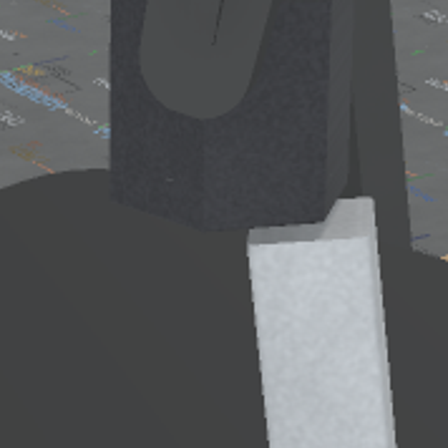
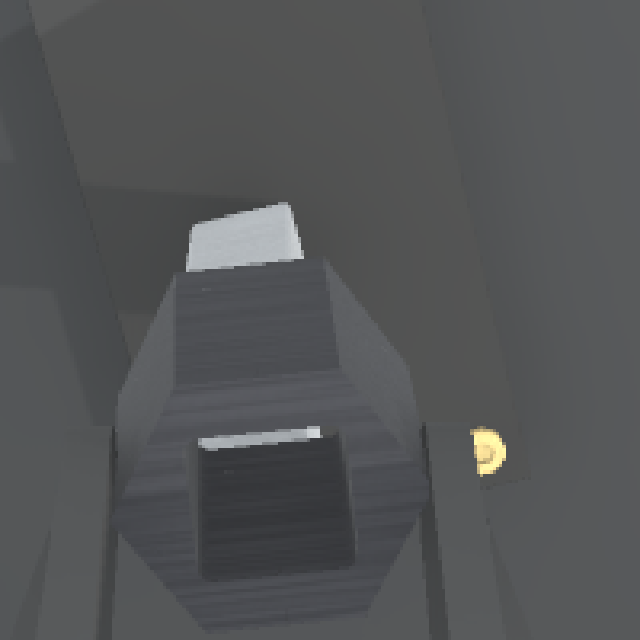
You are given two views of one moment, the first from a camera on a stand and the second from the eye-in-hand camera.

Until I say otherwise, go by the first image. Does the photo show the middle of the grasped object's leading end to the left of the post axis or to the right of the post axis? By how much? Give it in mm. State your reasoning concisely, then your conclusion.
Leading end at [230, 193], post at [311, 220]
Gap along the axis ≈ 2.3 mm
Pushed straight on, it lands at [232, 214]
Its miss has a component of 77.6 px to the left
Scale that way ≈ 9.54 px/mm
Offset = 77.6 / 9.54 = 8.1 mm
Answer: left, 8.1 mm

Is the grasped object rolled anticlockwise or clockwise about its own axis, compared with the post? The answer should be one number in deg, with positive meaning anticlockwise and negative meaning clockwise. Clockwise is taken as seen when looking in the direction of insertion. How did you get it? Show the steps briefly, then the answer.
Across its leading end, its midline runs from [124, 183] to [336, 203]
Matched to the post, that would run from [121, 188] to [337, 199]
So it's rolled about 8° clockwise
Answer: -8

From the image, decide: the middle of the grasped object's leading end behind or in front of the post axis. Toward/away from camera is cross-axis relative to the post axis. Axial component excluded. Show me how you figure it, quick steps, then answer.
The first image: leading end at [230, 193], post at [311, 220]
The second image: leading end at [262, 379], post at [244, 465]
Let g be the gap along the axis, d the offset away from the first image's camera, and s the offset to the right in the first image
s ≈ -8.1 mm
In the first image it looks 3.7 mm out along the axis: 0.95 g + 0.33 d = 3.7
In the second image it looks 1.4 mm across the axis (right is positive): 0.93 d + 0.37 s = 1.4
Solving: g = 2.3 mm, d = 4.7 mm
Answer: behind

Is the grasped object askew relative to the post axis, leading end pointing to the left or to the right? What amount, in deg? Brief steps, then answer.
Leading end at [230, 193]
10 mm back along its center line: [231, 102]
If it were straight, that would be at [220, 103]
The difference has a component of 11.9 px to the right
At about 9.63 px/mm, that's 11.9 / 9.63 = 1.2 mm
Its rear end leans asin(1.2 / 10) = 7° that way, so its leading end points to the left
Answer: left, 7°
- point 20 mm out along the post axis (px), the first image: [292, 36]
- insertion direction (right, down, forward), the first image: [0.06, 0.92, 0.39]
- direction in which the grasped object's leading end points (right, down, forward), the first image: [-0.06, 0.92, 0.38]
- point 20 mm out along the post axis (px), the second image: [241, 550]
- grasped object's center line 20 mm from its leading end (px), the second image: [270, 483]
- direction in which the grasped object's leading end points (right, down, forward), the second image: [-0.03, -0.42, 0.91]
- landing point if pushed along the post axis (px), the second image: [262, 371]

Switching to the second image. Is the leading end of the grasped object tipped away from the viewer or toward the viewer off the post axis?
toward

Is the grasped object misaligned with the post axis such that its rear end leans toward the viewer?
no
